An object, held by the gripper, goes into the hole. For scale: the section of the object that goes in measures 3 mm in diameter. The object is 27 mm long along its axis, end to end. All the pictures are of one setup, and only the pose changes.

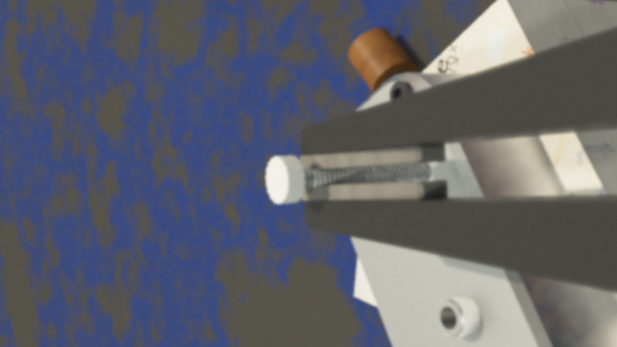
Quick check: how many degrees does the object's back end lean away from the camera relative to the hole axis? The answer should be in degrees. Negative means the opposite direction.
7
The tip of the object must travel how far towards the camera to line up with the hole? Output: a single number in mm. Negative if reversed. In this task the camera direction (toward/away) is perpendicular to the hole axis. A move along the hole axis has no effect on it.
0
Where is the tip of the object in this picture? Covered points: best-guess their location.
[427, 171]
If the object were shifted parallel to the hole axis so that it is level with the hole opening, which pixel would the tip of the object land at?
[428, 171]
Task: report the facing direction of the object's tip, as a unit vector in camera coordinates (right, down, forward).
[0.93, -0.05, 0.36]

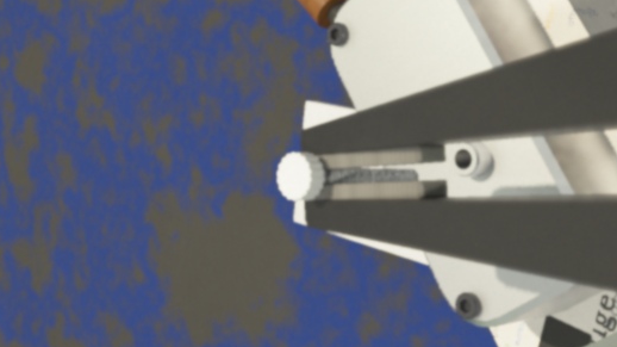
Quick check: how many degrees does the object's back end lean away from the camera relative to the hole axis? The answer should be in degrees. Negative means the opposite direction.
0
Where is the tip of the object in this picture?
[412, 177]
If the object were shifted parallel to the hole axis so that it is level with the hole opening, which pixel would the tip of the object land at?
[463, 174]
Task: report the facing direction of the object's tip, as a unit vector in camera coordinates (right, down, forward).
[0.80, 0.02, 0.60]

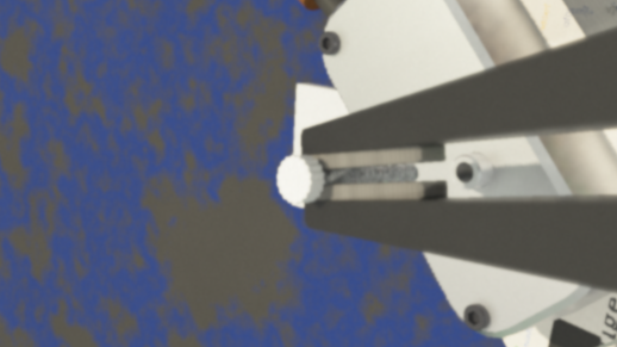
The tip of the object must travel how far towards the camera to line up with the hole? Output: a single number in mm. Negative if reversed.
1
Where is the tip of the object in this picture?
[412, 173]
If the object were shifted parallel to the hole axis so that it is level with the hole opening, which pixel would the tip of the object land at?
[456, 165]
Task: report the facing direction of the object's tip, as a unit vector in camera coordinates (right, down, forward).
[0.80, -0.03, 0.60]

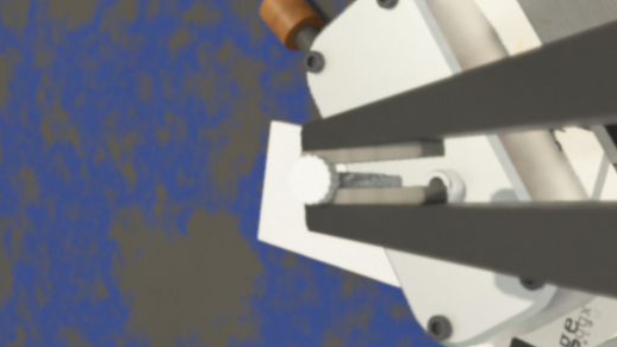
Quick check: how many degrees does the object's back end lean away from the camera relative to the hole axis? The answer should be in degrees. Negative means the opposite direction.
-10
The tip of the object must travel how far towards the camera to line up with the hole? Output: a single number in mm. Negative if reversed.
-2
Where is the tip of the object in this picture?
[395, 182]
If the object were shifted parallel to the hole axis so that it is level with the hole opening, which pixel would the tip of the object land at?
[446, 179]
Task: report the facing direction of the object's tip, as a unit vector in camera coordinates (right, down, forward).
[0.65, 0.03, 0.76]

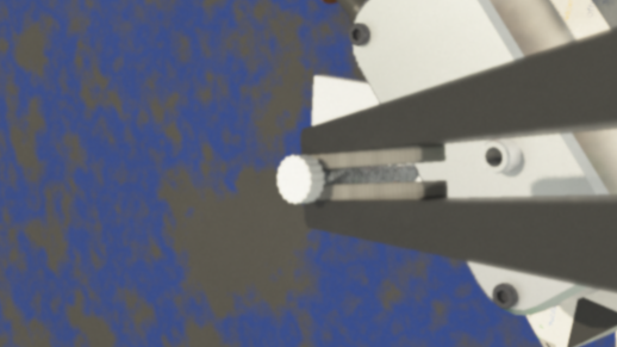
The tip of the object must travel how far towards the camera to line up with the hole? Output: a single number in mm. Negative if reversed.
0
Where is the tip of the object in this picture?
[412, 173]
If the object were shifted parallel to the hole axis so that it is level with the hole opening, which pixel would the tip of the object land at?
[494, 157]
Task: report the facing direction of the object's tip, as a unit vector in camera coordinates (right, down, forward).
[0.80, -0.03, 0.60]

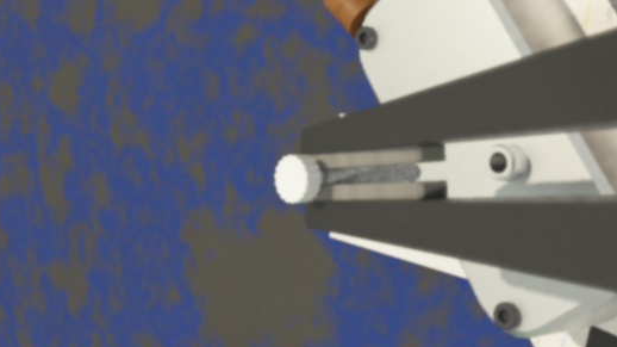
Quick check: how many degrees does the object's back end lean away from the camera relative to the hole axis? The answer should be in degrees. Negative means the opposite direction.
0
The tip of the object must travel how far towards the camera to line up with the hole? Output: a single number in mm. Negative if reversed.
6
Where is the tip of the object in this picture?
[415, 172]
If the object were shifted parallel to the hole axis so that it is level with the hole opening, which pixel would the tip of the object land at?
[467, 169]
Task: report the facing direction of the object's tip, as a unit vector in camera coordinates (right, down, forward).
[0.83, -0.03, 0.56]

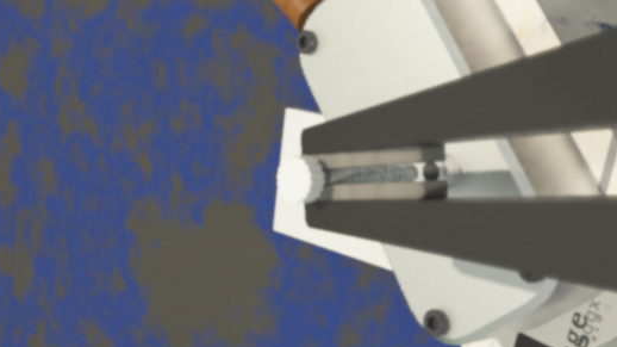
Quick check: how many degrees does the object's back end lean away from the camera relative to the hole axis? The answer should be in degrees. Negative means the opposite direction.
0
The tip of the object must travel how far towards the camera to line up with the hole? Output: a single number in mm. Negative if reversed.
0
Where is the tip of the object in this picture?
[412, 173]
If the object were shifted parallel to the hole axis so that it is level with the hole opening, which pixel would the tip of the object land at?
[430, 172]
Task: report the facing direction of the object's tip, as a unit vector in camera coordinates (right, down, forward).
[0.80, -0.03, 0.60]

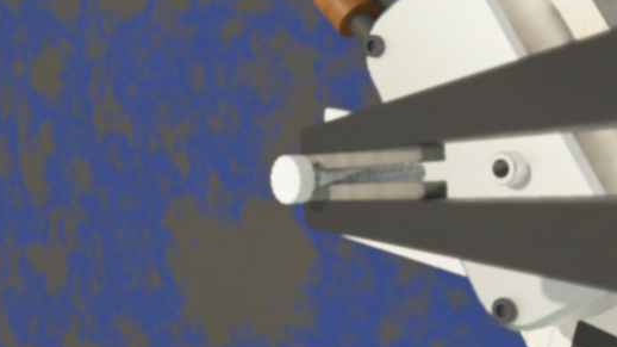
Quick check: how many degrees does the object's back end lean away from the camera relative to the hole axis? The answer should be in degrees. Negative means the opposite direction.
7
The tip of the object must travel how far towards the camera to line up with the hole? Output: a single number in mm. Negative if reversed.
-2
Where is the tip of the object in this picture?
[420, 172]
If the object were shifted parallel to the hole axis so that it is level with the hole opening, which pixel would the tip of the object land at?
[510, 167]
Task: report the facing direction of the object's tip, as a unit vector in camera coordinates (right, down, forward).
[0.87, -0.03, 0.49]
